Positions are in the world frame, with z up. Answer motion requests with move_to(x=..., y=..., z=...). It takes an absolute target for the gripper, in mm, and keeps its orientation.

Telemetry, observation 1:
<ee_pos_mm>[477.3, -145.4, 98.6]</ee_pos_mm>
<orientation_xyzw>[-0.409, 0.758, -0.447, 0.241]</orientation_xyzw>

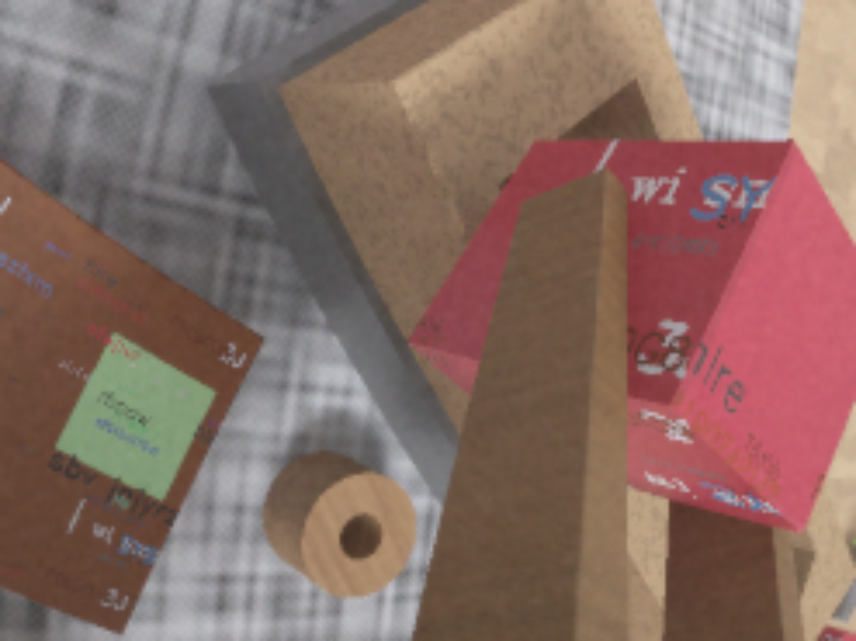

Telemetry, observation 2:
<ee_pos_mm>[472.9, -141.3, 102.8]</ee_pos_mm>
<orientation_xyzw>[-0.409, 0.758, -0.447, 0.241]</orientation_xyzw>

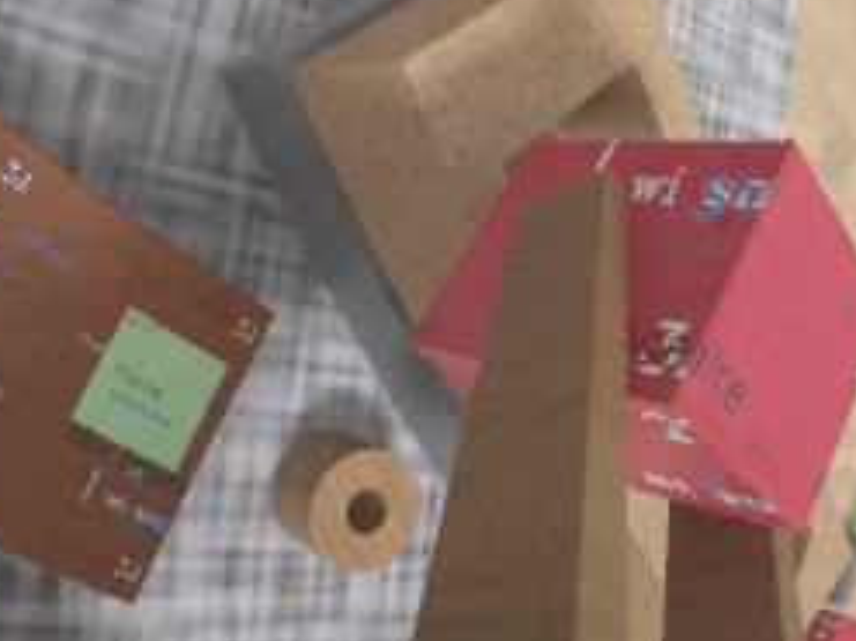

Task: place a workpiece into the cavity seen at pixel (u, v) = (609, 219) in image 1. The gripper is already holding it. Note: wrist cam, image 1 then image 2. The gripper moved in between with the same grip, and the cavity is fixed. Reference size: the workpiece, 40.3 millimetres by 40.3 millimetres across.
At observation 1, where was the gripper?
[477.3, -145.4, 98.6]
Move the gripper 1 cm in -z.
move_to(x=472.9, y=-141.3, z=92.8)
